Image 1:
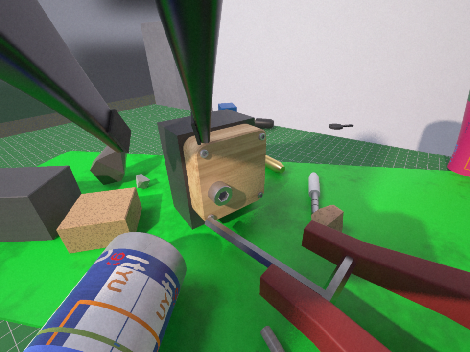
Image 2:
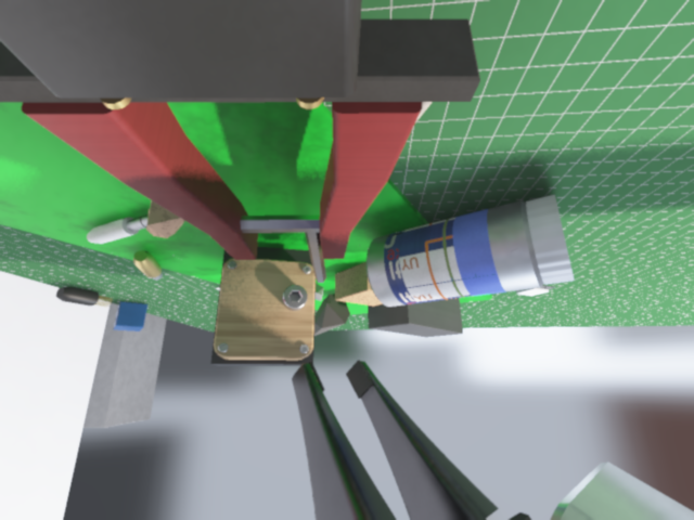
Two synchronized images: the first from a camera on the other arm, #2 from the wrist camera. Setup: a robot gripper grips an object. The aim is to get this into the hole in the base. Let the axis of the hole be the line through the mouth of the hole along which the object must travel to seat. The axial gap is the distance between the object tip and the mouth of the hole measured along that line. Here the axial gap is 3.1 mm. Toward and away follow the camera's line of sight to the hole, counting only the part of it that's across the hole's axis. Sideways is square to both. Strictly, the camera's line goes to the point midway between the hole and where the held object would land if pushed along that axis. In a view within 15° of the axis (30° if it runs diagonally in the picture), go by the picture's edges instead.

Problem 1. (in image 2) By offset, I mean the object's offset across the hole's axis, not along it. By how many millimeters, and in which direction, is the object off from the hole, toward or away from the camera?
16 mm away from the camera

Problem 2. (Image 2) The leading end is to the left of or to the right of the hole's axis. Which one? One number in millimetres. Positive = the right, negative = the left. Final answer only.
9

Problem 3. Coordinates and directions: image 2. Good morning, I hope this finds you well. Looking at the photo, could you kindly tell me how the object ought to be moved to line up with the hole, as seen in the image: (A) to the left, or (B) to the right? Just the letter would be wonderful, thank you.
A

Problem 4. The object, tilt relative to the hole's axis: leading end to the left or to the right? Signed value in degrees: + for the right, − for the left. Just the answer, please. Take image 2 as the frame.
11

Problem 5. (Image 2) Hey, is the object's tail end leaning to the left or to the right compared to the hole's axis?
Left
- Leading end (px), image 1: [208, 221]
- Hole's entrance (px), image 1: [223, 196]
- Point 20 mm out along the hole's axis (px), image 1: [242, 211]
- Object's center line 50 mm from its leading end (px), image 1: [274, 265]
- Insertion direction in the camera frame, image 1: [-0.58, -0.39, 0.72]
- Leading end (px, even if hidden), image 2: [320, 278]
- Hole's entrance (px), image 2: [295, 296]
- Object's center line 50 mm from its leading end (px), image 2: [315, 247]
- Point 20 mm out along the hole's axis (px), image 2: [298, 288]
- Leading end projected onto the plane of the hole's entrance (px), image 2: [320, 279]
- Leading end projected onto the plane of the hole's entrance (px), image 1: [205, 218]

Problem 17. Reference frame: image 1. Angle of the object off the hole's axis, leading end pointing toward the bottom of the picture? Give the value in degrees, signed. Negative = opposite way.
10

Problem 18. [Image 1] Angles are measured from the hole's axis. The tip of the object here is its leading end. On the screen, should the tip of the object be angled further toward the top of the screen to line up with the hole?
Yes
